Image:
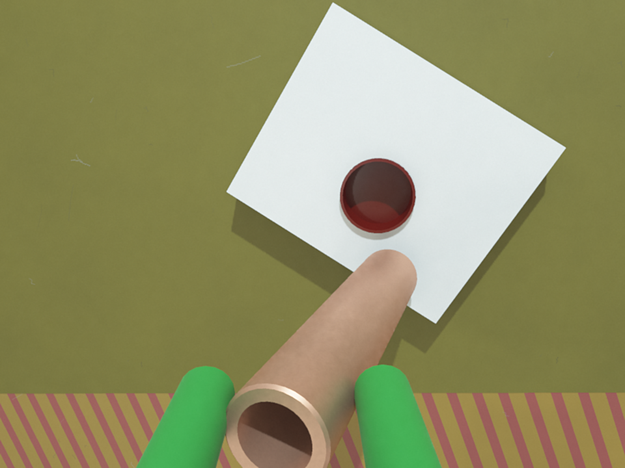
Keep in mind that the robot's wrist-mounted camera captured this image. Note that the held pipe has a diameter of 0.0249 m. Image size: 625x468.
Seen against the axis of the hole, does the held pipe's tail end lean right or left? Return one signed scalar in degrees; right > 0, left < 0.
-11

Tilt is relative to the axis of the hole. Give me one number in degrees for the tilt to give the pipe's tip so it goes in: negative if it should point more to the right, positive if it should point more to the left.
+11°

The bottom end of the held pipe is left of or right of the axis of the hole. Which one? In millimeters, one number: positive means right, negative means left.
6

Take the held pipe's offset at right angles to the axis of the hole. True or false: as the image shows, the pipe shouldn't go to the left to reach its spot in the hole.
False

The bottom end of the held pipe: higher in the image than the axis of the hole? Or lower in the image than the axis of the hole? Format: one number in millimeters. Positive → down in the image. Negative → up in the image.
35

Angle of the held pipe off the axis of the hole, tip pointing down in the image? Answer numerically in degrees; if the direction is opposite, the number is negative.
0

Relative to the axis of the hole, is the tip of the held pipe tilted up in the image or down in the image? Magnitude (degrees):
0 deg
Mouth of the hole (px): (377, 196)
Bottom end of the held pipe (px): (388, 276)
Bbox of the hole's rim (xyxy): [342, 161, 412, 230]
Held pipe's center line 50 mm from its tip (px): (360, 316)
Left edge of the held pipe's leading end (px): (361, 273)

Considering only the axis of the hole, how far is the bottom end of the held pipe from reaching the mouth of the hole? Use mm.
Can't tell exactly from nearly end-on: probably 2 to 25 mm. A look from the side would settle it.
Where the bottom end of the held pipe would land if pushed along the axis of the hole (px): (388, 273)
